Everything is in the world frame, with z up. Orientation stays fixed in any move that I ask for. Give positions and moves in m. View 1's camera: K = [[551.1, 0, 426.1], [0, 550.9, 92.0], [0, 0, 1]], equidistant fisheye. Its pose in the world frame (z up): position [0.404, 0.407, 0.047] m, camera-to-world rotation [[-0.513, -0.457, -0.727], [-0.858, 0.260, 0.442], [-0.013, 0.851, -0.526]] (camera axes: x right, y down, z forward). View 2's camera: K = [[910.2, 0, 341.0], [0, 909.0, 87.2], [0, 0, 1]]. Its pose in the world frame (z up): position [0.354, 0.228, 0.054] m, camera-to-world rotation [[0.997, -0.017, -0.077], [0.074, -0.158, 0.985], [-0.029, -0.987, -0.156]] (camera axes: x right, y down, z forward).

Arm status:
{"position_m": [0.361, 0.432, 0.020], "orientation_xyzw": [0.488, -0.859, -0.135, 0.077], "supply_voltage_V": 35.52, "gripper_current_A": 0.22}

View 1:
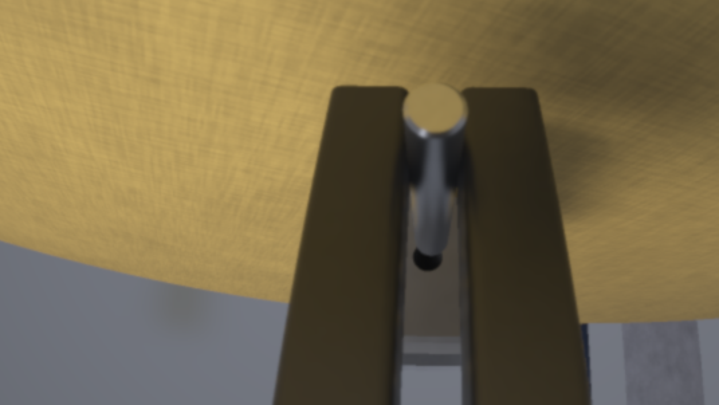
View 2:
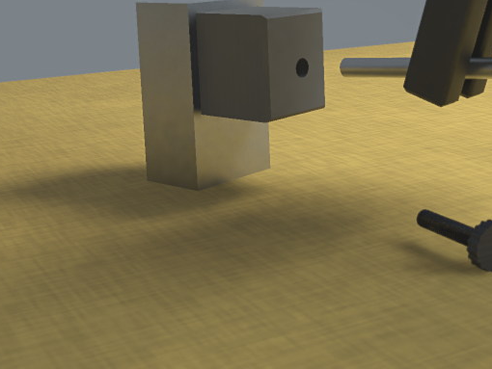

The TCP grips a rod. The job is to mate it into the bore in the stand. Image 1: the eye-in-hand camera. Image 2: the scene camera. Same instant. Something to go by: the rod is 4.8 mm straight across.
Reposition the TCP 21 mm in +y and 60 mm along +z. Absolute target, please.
[0.361, 0.453, 0.080]
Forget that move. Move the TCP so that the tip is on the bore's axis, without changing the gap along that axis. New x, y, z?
[0.361, 0.432, 0.019]
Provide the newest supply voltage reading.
35.52 V
